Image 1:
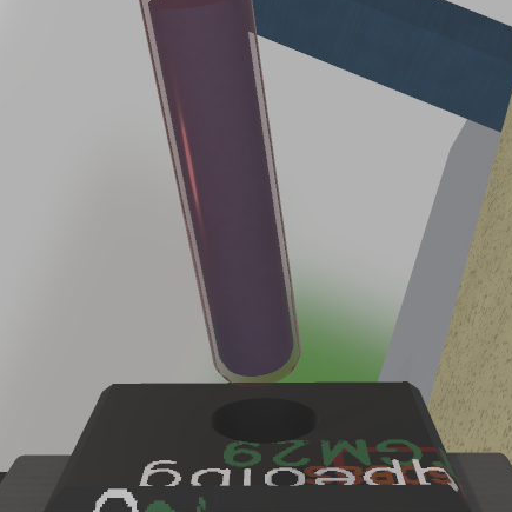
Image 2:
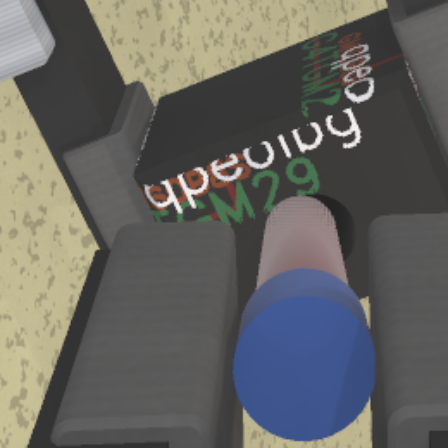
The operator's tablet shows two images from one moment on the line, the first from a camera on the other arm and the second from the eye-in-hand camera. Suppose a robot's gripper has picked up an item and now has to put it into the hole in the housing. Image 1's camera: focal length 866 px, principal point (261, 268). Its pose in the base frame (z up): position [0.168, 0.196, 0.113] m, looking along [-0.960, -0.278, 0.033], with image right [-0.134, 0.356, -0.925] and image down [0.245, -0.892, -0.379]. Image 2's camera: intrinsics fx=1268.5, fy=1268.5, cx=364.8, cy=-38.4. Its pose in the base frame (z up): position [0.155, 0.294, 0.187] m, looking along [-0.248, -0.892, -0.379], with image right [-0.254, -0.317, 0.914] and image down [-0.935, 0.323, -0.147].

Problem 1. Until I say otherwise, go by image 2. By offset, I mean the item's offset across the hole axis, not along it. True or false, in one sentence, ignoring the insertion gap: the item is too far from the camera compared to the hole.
False, it is not too far from the camera.
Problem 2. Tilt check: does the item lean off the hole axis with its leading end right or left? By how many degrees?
Left, 1 degree
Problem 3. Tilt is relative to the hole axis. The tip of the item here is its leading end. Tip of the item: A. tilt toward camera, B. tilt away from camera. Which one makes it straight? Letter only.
A
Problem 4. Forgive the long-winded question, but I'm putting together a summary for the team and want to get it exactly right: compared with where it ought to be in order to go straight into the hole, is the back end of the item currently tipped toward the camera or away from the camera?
Toward
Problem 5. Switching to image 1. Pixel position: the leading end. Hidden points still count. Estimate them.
(258, 361)
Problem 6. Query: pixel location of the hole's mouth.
(264, 419)
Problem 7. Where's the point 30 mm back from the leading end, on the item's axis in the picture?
(209, 77)
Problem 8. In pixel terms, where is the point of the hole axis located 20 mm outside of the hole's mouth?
(262, 241)
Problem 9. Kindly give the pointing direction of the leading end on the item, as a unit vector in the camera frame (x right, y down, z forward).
[0.14, 0.86, 0.50]
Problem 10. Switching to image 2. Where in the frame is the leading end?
(300, 230)
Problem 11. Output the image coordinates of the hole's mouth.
(312, 234)
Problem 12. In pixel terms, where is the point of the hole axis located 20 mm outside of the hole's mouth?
(312, 310)
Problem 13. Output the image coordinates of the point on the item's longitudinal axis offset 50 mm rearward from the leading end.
(303, 319)
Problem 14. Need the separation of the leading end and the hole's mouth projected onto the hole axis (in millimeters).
9 mm
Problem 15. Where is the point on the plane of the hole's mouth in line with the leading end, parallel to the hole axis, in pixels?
(300, 201)
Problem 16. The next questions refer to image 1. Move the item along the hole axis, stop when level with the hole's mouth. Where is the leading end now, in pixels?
(259, 439)
